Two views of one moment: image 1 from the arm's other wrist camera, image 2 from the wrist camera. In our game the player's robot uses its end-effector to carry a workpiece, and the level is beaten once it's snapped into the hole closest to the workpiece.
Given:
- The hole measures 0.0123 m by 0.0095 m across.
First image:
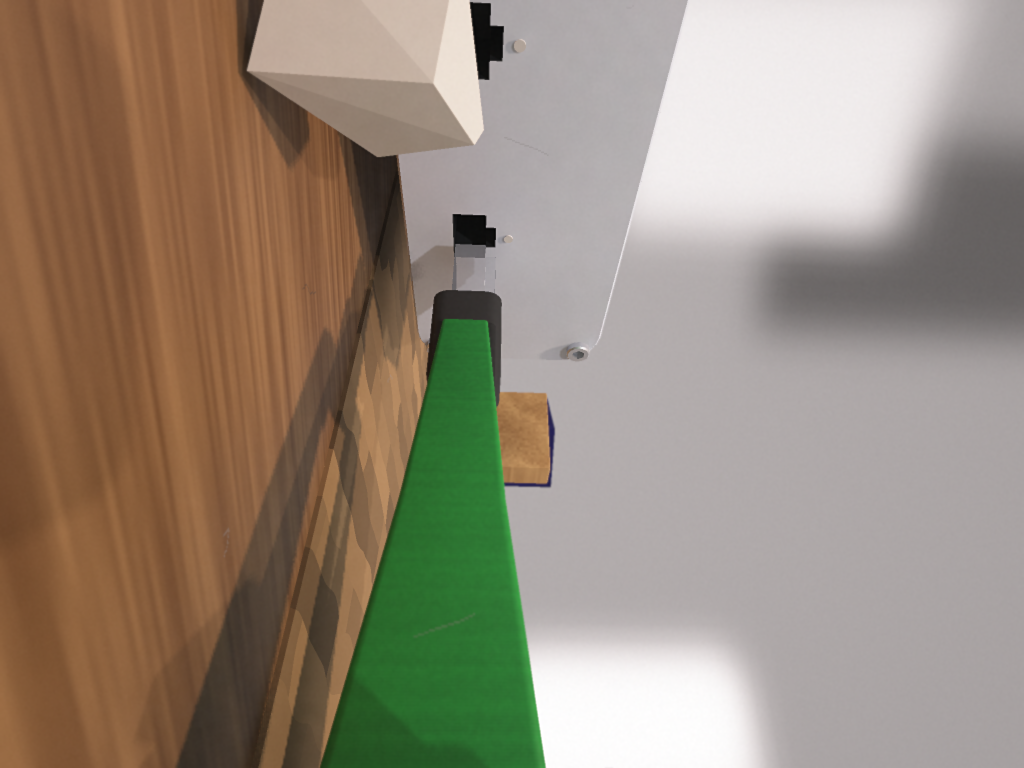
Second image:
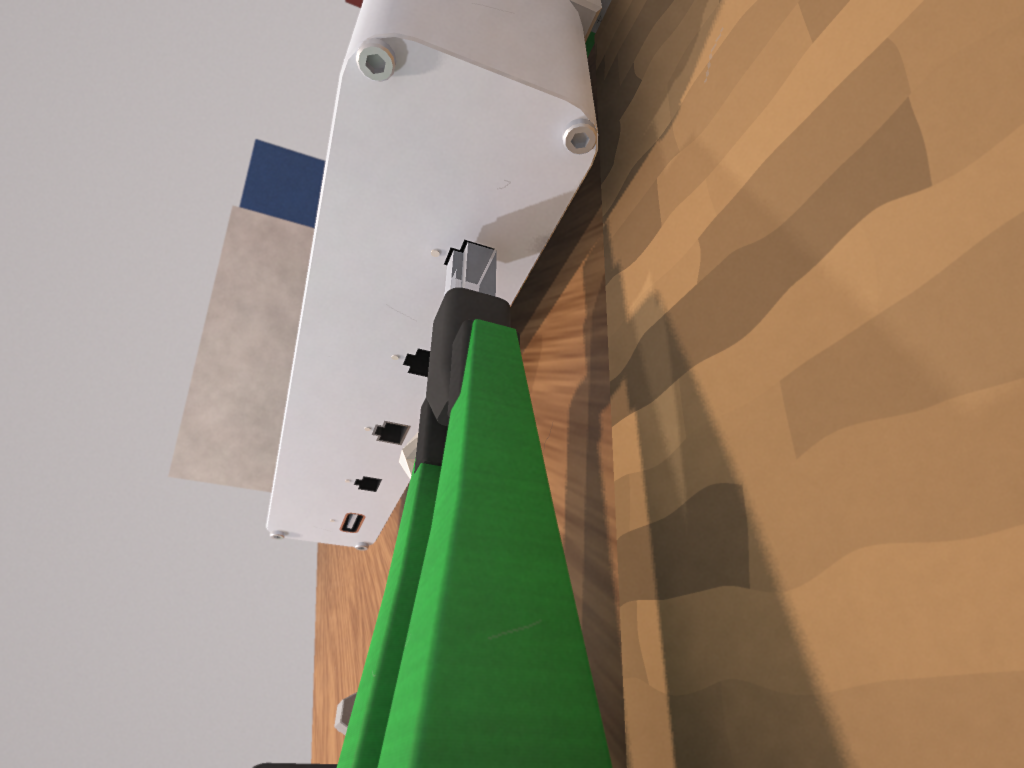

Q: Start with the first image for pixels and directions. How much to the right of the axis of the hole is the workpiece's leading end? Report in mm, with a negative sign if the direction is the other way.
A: 1

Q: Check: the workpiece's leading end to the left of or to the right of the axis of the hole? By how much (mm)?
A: right, 1 mm

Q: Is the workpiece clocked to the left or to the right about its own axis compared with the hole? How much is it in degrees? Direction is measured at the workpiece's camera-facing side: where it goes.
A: 0 deg

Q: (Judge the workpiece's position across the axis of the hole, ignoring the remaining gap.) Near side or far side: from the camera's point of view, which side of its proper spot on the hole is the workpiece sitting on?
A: Far side

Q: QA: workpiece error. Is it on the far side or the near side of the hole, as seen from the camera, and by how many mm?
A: Far side, 4 mm

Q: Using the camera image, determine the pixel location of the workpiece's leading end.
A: (470,263)

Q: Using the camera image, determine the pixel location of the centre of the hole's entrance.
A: (469,236)

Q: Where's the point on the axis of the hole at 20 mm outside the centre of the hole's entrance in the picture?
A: (465,302)

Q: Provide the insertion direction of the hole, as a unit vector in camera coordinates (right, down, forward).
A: [0.00, -0.81, 0.58]

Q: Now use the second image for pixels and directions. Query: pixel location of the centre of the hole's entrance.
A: (471,262)

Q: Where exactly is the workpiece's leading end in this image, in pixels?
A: (473,264)

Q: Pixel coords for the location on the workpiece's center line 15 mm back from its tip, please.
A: (471,314)

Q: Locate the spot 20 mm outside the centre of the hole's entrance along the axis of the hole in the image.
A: (467,327)

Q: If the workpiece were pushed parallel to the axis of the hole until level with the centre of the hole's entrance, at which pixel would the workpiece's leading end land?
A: (474,250)

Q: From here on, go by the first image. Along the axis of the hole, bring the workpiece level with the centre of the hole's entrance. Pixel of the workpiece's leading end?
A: (471,250)

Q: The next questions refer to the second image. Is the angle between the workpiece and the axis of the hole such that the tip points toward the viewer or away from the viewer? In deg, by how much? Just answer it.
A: 0 deg
